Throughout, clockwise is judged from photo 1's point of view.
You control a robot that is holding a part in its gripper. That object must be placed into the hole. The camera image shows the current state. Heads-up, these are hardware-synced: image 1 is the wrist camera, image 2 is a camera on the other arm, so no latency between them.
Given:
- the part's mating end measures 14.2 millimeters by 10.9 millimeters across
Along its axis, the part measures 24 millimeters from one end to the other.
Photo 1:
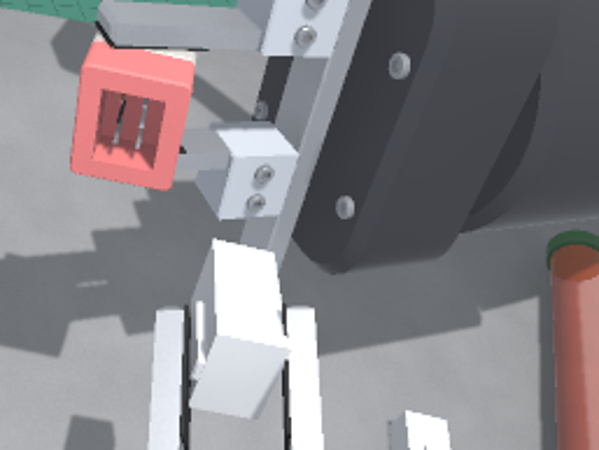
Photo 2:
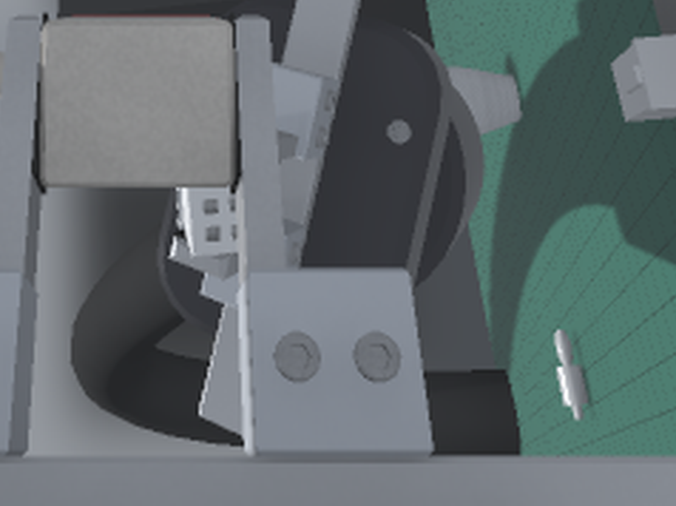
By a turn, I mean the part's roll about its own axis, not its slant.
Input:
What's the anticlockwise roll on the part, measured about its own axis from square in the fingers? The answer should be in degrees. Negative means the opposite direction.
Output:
-19
